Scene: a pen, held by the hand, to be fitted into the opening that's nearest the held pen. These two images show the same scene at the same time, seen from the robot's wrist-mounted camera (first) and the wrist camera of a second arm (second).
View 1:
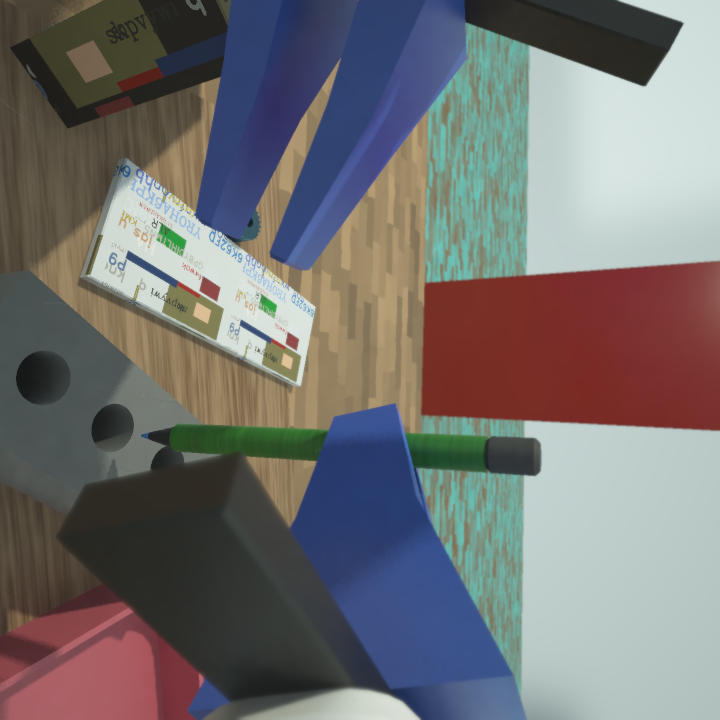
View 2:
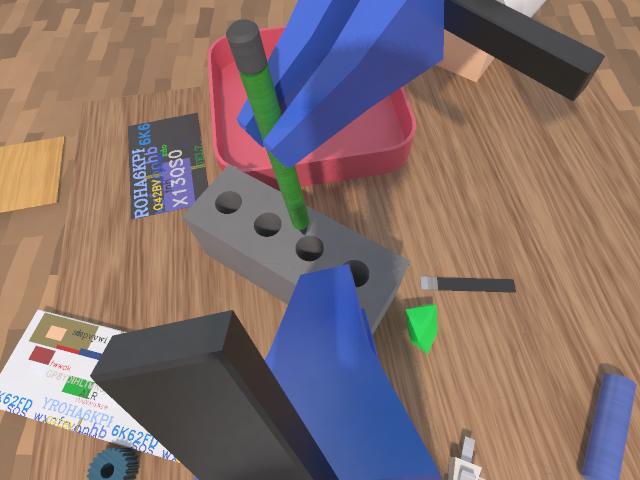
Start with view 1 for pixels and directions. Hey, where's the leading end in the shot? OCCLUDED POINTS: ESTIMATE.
(141, 435)
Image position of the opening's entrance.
(113, 427)
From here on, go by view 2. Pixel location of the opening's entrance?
(309, 248)
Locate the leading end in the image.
(305, 235)
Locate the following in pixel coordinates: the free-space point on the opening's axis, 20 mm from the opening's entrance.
(307, 229)
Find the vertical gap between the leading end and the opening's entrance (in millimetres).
11 mm
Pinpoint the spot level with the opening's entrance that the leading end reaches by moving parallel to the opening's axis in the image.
(306, 245)
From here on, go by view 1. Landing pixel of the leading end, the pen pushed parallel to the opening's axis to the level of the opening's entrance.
(118, 433)
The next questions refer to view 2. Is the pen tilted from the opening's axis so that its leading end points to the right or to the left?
right
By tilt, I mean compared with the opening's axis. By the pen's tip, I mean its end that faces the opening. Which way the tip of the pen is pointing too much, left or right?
It points too much to the right.
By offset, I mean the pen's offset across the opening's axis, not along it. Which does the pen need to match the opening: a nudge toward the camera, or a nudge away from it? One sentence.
It needs a nudge toward the camera.
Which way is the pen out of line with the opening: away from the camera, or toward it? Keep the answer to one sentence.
It is out of line away from the camera.
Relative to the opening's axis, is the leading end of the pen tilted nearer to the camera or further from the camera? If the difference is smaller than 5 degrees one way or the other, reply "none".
none
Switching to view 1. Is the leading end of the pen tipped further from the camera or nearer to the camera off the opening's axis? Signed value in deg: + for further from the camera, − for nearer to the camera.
-4
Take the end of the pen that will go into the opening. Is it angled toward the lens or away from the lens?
Toward the lens
